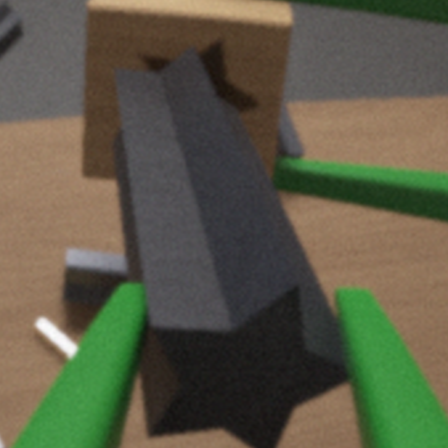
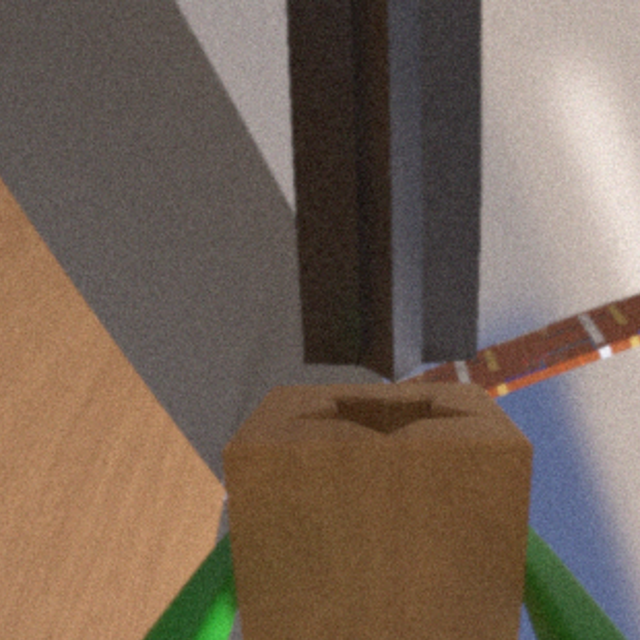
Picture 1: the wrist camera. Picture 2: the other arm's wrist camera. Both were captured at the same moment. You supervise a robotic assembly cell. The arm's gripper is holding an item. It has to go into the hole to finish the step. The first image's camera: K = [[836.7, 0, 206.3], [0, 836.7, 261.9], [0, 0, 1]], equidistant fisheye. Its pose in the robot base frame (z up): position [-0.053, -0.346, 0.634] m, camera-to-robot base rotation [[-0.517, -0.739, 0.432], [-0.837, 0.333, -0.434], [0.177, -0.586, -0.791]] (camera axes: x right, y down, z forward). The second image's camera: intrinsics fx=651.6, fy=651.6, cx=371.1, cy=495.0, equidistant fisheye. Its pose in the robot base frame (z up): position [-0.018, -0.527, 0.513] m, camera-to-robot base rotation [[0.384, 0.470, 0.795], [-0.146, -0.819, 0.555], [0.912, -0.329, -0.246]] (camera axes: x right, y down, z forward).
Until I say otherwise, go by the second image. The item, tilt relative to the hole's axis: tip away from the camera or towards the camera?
away
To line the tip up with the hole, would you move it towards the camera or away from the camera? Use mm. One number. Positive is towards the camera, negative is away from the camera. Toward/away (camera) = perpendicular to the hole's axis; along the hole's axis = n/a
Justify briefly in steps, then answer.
The second image: tip at (389, 352), hole at (384, 409)
The first image: tip at (168, 106), hole at (193, 99)
Let g be the gap along the axis, d the offset away from the second image's camera, and s the offset to the right in the second image
s ≈ 1.1 mm
In the second image it looks 10.9 mm out along the axis: 0.98 g + 0.21 d = 10.9
In the first image it looks -5.8 mm across the axis (right is positive): -1.0 d - 0.08 s = -5.8
Solving: g = 9.9 mm, d = 5.7 mm
So: 5.7
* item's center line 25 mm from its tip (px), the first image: (180, 147)
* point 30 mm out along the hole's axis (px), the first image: (185, 144)
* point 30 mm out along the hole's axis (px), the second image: (381, 245)
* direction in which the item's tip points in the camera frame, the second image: [0.02, 0.86, 0.52]
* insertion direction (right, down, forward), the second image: [0.02, 0.94, 0.34]
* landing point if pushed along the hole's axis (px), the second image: (390, 403)
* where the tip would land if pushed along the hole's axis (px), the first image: (172, 93)
